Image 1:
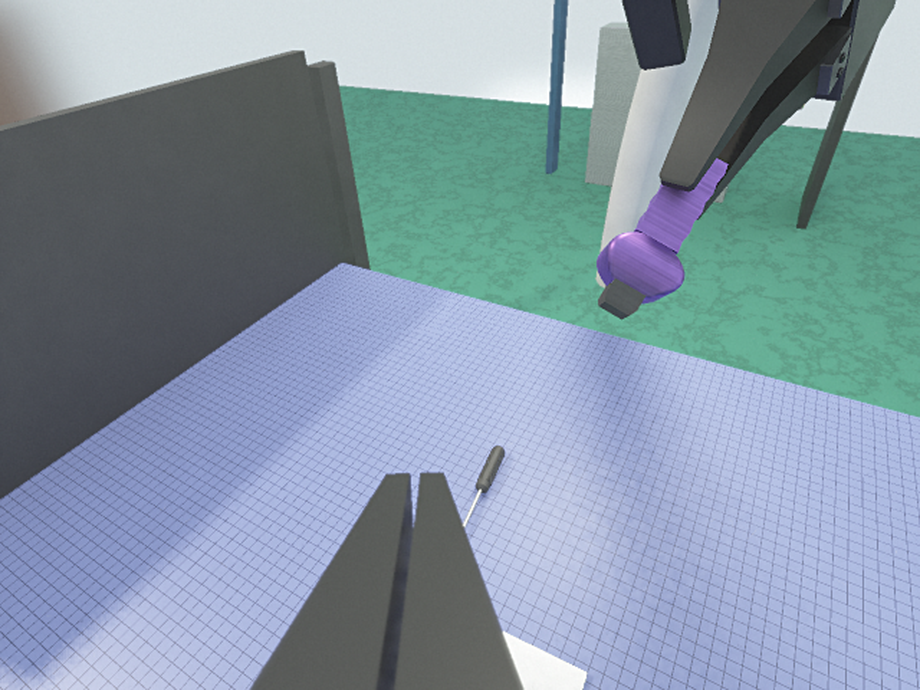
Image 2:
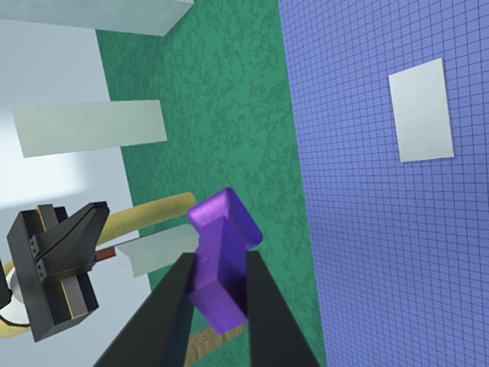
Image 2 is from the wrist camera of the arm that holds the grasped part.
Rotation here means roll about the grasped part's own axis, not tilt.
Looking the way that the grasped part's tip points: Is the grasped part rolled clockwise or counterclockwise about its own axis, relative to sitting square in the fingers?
counterclockwise

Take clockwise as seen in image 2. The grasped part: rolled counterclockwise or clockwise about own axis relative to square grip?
counterclockwise

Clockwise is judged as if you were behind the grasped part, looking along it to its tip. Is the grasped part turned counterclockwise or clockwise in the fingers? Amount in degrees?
counterclockwise, 30.0 deg

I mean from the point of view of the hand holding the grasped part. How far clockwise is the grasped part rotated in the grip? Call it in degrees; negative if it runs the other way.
-30.0
